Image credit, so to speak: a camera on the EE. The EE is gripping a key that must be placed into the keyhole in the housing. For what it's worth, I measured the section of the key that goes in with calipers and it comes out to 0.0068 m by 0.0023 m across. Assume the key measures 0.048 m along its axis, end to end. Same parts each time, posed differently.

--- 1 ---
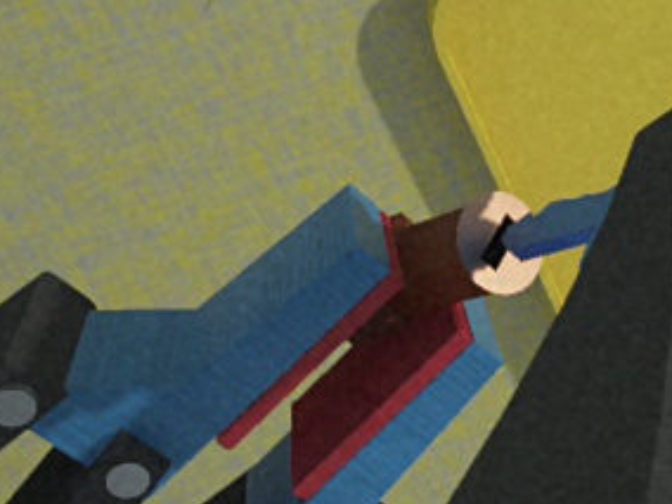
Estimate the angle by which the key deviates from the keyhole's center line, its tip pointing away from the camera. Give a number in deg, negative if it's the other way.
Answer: 0
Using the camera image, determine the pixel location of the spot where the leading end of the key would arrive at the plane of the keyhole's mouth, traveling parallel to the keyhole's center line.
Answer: (500, 242)
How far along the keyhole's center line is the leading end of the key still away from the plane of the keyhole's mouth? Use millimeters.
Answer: 2.2 mm

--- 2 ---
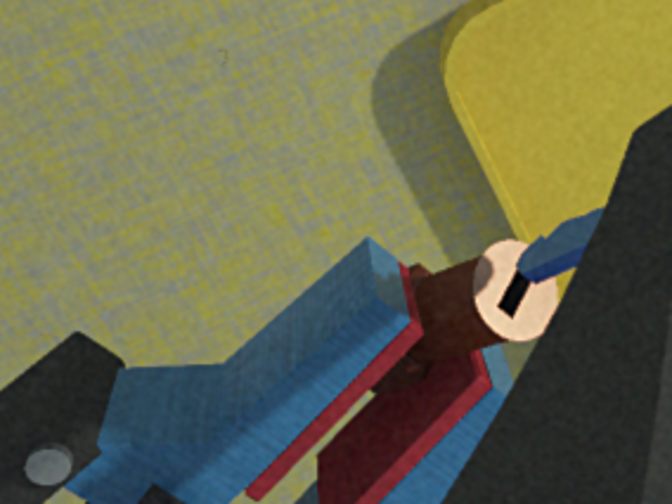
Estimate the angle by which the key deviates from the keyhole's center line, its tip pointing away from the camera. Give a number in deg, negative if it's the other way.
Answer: 0
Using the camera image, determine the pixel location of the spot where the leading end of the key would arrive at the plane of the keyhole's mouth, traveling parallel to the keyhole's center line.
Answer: (496, 274)
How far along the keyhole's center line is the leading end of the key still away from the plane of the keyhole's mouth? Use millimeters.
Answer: 5.9 mm

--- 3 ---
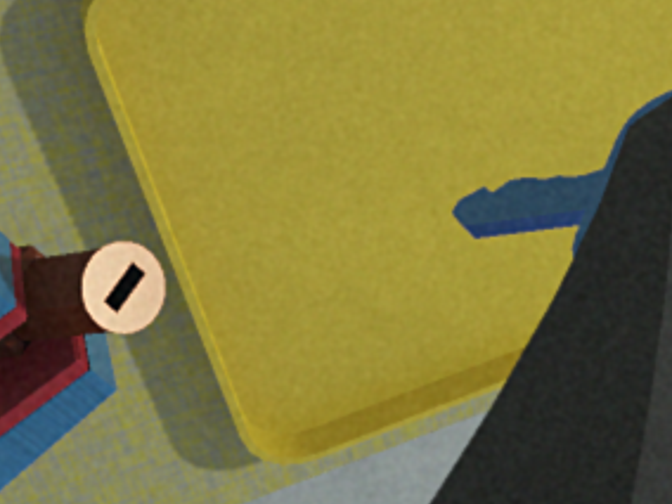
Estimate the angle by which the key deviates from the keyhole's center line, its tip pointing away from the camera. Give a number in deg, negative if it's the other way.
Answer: 0
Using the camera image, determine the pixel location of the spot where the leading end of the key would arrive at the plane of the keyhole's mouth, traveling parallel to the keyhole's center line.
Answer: (107, 262)
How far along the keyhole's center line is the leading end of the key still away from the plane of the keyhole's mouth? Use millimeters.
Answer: 62.7 mm

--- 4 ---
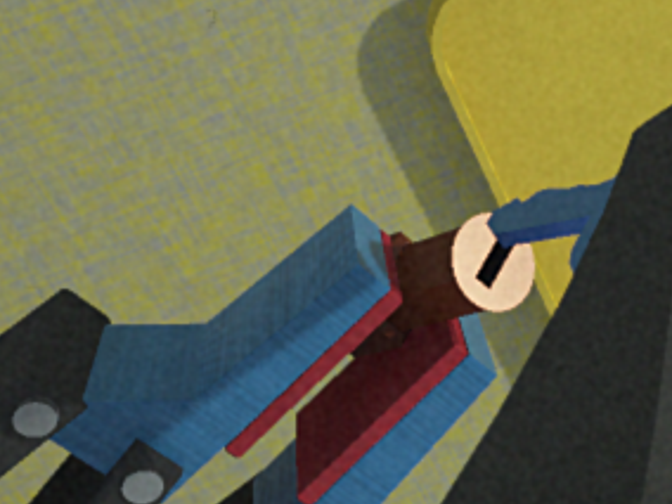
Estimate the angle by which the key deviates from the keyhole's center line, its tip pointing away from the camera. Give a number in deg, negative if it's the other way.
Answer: -3
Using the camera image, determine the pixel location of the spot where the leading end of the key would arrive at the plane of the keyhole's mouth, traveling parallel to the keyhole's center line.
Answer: (446, 239)
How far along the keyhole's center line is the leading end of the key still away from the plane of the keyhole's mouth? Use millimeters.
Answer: 10.4 mm

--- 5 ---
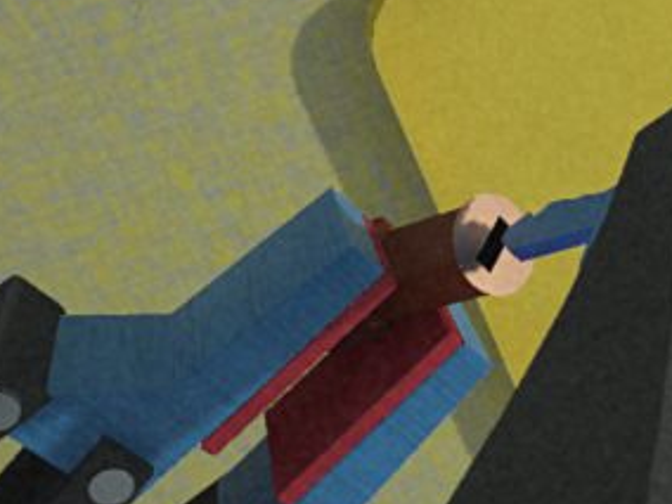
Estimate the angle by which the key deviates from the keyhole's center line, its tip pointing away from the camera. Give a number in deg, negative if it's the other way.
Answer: 5
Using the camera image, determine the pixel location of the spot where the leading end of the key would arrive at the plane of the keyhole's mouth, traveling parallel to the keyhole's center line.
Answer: (494, 244)
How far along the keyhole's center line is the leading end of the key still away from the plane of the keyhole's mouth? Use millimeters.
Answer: 3.0 mm

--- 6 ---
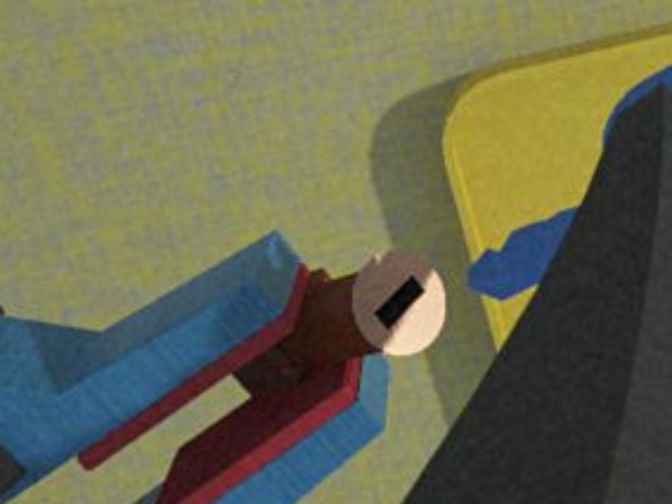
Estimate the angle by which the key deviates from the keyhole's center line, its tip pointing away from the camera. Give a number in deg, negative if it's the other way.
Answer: -19
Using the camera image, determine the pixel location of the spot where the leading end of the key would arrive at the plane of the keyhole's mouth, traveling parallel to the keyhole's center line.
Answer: (399, 302)
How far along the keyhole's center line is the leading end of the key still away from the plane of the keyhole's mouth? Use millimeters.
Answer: 15.5 mm

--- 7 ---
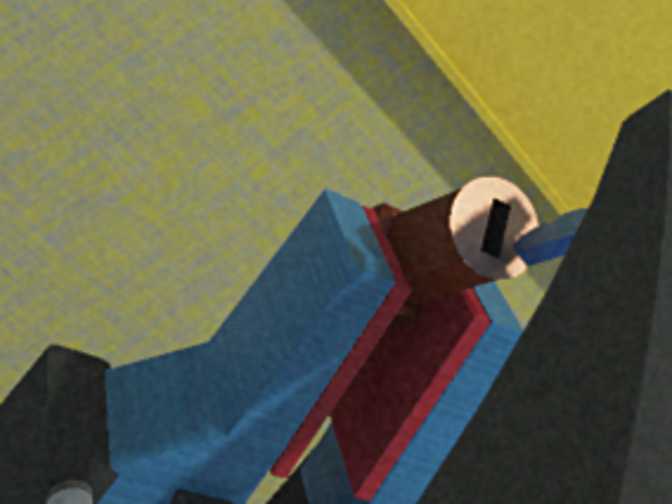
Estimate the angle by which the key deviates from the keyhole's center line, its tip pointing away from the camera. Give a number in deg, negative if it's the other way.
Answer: 1
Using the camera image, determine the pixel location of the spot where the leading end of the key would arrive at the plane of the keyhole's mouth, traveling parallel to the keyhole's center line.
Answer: (514, 249)
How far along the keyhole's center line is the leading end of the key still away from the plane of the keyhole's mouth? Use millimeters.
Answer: 1.8 mm

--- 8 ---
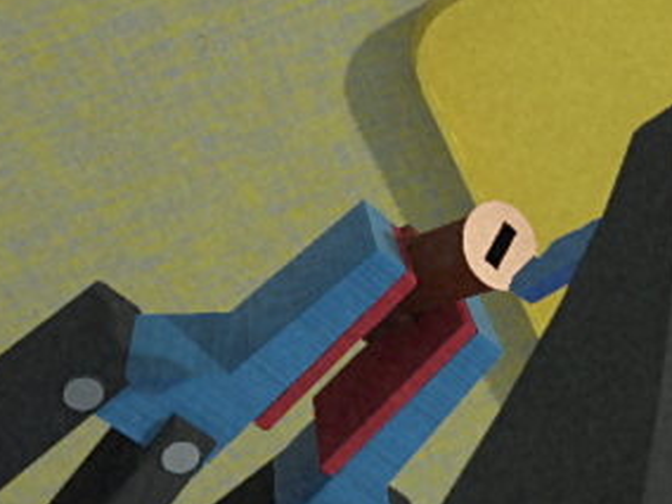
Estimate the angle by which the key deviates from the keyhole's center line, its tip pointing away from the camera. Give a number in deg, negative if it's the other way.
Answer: -4
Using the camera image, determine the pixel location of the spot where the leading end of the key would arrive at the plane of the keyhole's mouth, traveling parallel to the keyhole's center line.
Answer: (411, 319)
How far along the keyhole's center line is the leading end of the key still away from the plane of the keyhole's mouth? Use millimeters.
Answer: 22.1 mm
